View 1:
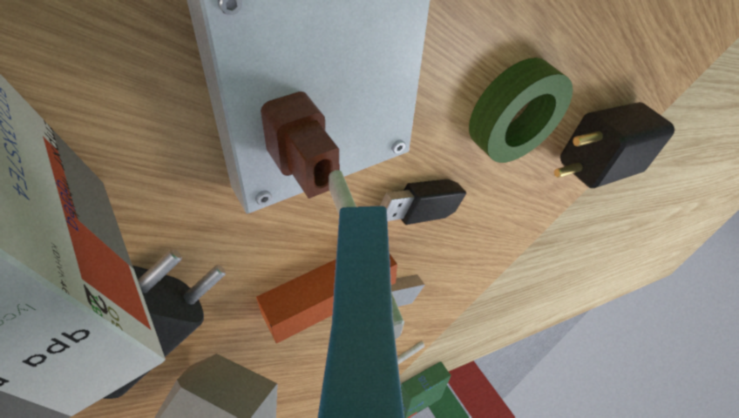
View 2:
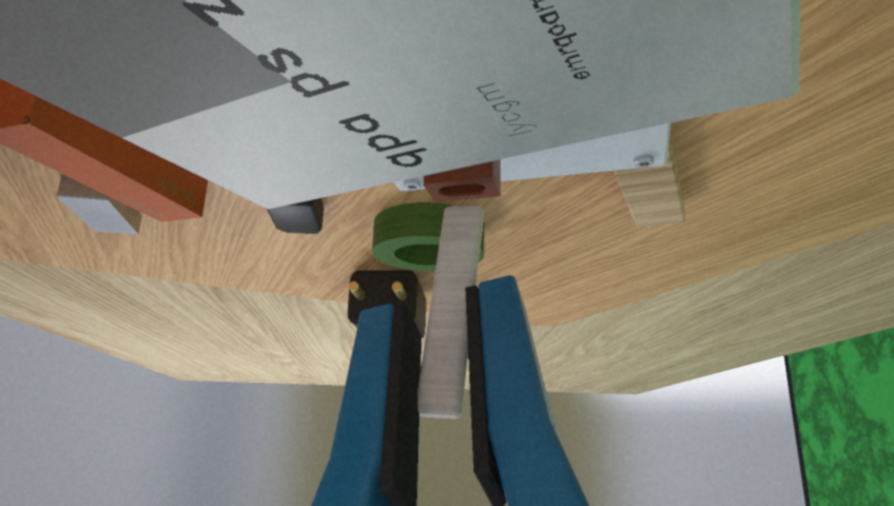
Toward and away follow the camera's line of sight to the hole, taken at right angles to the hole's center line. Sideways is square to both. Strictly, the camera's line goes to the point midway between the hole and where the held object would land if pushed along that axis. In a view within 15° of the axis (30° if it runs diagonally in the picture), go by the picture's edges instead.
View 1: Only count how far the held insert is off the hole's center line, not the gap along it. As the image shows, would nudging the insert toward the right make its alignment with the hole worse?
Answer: Yes
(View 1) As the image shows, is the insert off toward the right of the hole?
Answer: Yes
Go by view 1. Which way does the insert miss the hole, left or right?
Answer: right
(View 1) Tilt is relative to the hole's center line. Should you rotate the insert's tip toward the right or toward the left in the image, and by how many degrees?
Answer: Toward the left, 11°
